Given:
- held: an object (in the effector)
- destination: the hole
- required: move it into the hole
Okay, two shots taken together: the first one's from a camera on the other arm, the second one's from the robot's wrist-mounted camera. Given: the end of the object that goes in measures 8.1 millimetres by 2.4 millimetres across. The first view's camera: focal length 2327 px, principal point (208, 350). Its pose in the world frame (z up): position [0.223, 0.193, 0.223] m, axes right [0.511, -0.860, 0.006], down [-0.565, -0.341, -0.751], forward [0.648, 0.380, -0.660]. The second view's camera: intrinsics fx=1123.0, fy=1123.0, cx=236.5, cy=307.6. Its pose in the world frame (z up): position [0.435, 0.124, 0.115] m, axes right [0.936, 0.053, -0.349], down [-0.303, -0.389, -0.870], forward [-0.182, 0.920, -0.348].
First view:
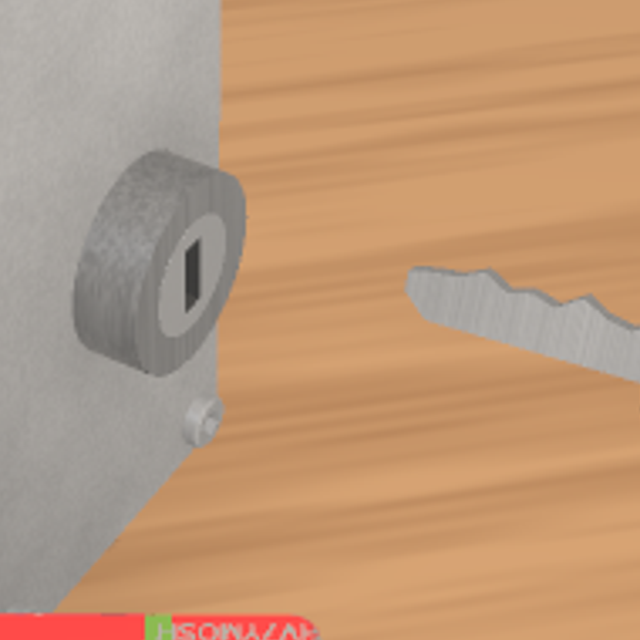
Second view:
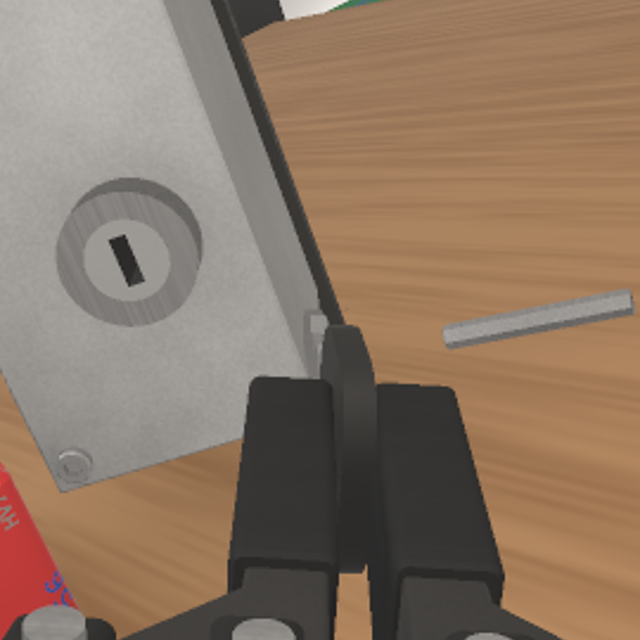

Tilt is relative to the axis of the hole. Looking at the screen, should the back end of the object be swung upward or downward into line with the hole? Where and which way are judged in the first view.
downward

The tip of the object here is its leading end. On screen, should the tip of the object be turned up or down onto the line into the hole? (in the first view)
up

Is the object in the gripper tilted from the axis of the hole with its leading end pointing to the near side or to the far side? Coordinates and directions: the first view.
Near side

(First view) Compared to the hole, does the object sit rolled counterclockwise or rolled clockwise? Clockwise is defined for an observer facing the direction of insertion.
Clockwise

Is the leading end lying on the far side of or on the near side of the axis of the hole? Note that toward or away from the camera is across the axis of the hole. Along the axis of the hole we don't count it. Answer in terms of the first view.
Far side
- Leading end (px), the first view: (410, 277)
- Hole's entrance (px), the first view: (192, 275)
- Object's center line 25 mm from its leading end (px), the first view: (616, 336)
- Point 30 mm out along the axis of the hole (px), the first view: (443, 371)
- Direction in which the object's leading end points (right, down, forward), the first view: [-0.90, -0.28, 0.34]
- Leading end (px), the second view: (312, 316)
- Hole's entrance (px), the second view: (126, 260)
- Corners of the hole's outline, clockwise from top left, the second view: (108, 239), (125, 234), (145, 281), (128, 287)
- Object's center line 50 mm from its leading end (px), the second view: (351, 478)
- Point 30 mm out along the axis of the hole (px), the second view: (95, 337)
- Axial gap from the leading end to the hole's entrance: 13.5 mm
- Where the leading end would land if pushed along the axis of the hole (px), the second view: (311, 283)
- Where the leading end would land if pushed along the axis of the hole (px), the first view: (308, 240)
